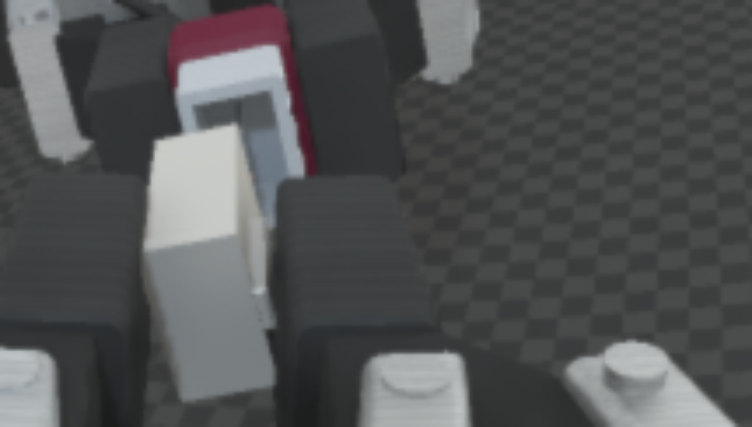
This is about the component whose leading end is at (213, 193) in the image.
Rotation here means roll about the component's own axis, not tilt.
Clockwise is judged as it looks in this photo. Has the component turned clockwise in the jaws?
No
